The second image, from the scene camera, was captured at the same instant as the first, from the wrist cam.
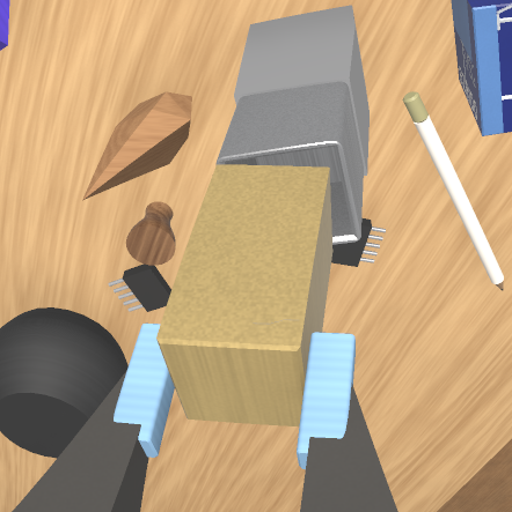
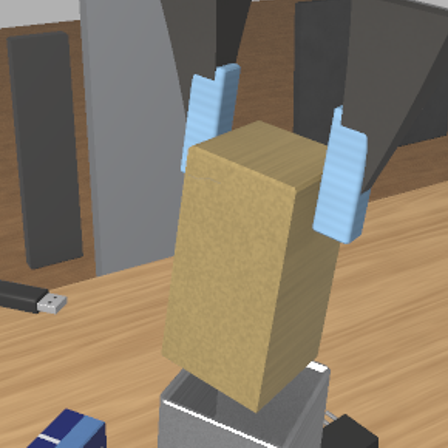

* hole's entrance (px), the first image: (290, 201)
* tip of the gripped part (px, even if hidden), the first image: (277, 207)
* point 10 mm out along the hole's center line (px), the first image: (286, 223)
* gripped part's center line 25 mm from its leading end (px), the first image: (261, 274)
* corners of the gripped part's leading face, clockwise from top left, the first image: (220, 165), (327, 167), (330, 247), (233, 244)
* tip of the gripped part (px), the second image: (240, 357)
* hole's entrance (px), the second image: (248, 381)
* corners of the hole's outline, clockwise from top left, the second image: (222, 331), (322, 368), (279, 442), (168, 395)
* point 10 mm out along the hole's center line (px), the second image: (251, 351)
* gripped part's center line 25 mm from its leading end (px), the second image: (254, 273)
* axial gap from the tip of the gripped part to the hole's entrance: 13 mm
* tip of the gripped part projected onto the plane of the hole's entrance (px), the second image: (236, 400)
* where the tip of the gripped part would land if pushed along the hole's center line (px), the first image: (283, 179)

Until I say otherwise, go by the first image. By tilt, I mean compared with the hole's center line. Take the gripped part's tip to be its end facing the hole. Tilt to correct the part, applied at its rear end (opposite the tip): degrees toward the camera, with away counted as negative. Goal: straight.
3.2°

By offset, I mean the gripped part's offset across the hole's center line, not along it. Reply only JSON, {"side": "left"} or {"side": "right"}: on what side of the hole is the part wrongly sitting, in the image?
{"side": "left"}

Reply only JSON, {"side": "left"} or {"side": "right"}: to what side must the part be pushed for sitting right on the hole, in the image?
{"side": "right"}

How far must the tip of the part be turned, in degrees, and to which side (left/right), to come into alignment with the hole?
2.0 degrees, left

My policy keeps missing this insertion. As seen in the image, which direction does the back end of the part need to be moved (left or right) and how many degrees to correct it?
Right, 2.0 degrees

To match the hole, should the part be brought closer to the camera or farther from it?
Farther

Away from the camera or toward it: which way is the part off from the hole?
toward

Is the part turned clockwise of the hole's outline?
Yes.

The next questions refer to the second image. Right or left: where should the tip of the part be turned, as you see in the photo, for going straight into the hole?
right

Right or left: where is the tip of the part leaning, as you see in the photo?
left
